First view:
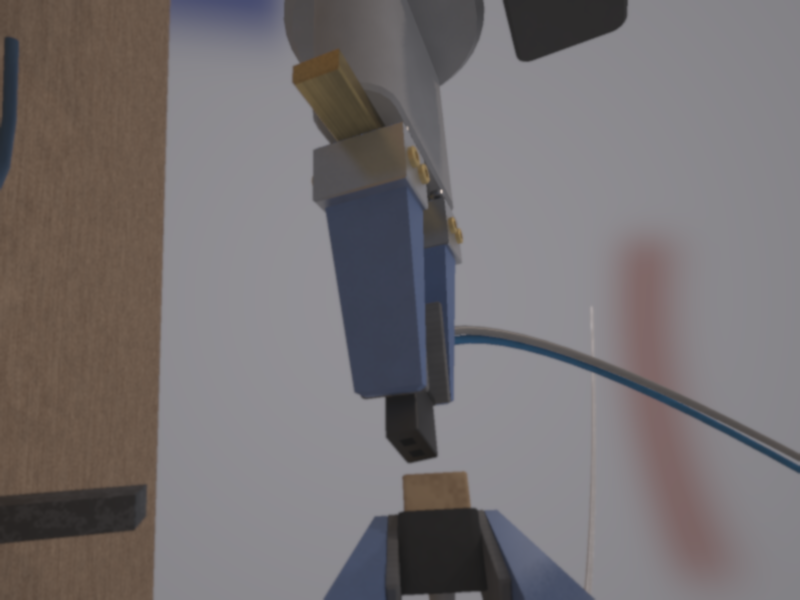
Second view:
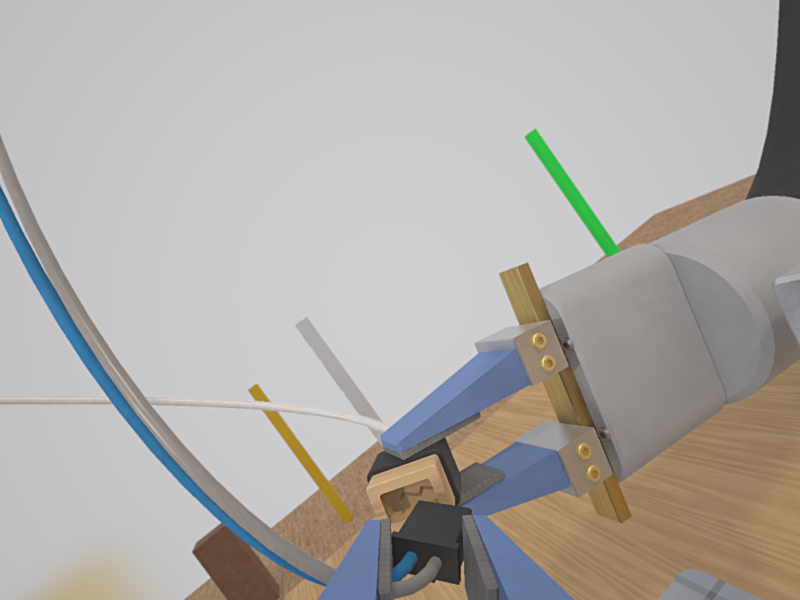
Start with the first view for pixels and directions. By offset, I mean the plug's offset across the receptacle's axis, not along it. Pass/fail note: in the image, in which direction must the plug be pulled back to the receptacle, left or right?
Right
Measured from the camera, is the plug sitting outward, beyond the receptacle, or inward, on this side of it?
Inward
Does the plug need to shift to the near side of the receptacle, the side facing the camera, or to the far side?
far
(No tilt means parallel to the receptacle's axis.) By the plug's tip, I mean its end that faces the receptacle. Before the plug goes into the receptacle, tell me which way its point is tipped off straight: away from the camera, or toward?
Toward
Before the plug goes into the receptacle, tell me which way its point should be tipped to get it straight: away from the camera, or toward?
Away
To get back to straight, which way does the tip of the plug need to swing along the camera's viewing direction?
Away from the camera
